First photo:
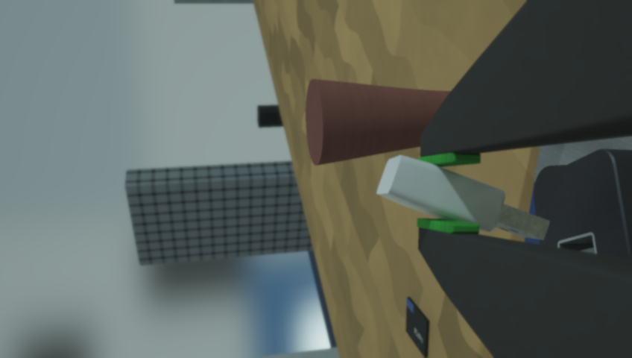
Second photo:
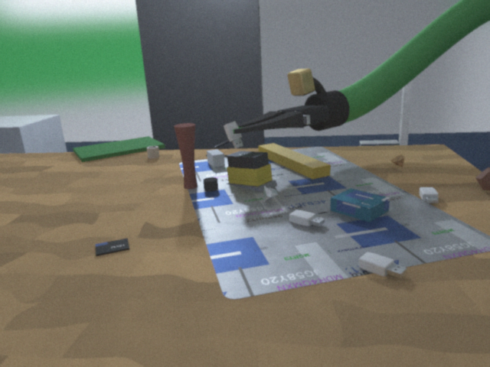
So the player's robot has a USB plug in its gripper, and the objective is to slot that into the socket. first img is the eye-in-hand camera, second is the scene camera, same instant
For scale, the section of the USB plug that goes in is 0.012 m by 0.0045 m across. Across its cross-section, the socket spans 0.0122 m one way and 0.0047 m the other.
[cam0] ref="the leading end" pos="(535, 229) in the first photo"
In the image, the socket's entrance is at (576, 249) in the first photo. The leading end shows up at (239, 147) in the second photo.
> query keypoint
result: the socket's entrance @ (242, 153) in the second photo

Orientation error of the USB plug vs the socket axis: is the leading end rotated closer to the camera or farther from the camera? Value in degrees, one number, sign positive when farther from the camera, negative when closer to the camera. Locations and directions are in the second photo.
-12.3
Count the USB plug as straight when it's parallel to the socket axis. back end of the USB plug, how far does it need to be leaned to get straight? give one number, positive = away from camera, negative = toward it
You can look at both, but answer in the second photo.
-12.3°
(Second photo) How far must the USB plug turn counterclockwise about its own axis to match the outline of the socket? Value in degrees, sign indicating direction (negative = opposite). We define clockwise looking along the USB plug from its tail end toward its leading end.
14.6
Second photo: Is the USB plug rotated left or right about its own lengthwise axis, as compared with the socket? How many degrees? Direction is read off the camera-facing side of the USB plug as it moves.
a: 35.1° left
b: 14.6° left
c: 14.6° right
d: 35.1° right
b
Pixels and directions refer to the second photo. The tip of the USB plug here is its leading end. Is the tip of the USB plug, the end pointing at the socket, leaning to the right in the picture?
Yes
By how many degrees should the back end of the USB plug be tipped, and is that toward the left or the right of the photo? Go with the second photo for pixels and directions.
15.4°, toward the right.
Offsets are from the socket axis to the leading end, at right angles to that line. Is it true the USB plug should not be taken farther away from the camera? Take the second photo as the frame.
Yes
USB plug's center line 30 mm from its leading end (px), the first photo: (412, 184)
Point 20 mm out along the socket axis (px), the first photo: (494, 249)
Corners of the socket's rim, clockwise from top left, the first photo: (559, 243), (592, 234), (595, 256), (561, 263)
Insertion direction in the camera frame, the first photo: [0.98, 0.03, 0.17]
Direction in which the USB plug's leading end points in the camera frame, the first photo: [0.94, 0.34, 0.05]
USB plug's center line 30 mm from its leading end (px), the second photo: (231, 127)
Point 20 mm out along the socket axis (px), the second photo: (241, 139)
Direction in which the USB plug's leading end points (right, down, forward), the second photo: [0.39, 0.92, 0.05]
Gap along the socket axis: 9.3 mm
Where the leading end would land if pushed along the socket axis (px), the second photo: (240, 153)
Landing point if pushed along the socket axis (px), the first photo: (572, 229)
